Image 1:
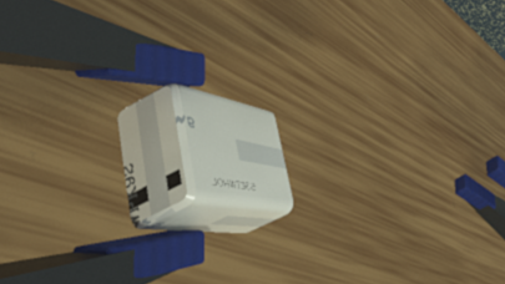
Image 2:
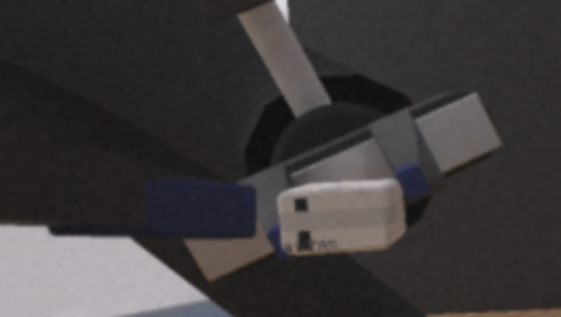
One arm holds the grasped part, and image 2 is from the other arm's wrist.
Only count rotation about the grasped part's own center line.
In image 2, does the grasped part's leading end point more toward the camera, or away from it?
toward
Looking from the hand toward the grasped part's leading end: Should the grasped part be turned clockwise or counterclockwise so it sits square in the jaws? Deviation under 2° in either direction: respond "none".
clockwise
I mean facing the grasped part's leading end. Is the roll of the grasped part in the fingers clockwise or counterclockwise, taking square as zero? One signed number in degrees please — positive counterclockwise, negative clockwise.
-23
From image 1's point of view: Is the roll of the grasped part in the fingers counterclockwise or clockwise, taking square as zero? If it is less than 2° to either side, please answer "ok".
counterclockwise
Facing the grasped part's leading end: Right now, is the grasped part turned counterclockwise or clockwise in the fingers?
clockwise
